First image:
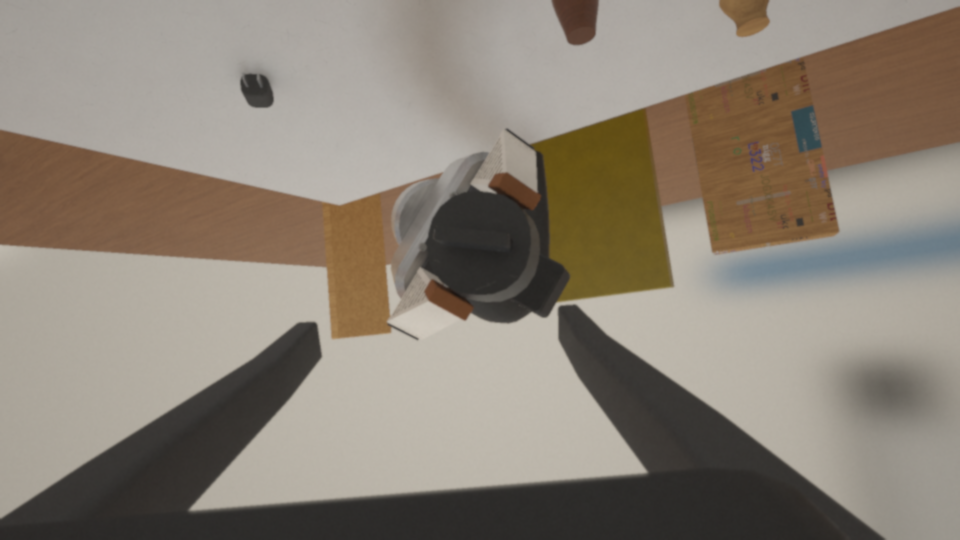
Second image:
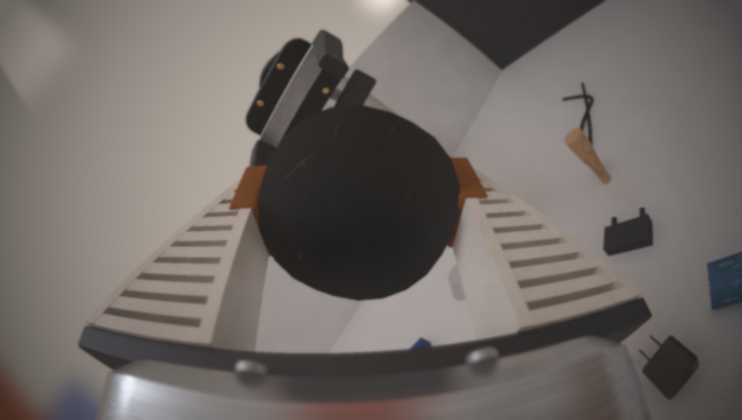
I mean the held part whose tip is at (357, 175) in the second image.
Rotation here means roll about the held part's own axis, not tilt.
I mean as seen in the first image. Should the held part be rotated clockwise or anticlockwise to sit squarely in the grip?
clockwise
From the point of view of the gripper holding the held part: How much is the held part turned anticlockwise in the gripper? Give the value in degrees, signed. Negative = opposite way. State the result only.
-25
